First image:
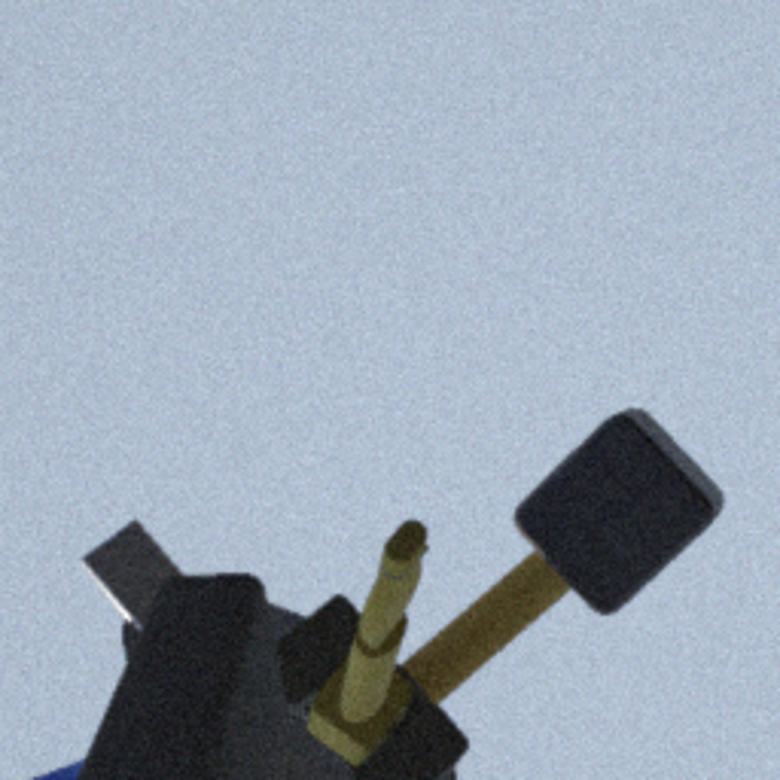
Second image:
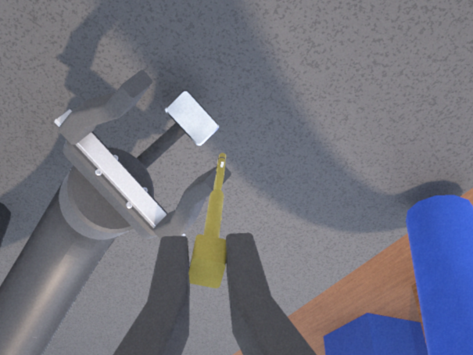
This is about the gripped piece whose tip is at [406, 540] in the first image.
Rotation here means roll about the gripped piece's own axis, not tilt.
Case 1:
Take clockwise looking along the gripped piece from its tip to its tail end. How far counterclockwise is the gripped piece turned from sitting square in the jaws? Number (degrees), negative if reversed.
+12
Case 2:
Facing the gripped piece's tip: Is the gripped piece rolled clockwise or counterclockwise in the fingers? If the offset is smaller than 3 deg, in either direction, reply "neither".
Counterclockwise
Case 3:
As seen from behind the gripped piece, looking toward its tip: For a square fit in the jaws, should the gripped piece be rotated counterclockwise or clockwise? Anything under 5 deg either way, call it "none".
Counterclockwise
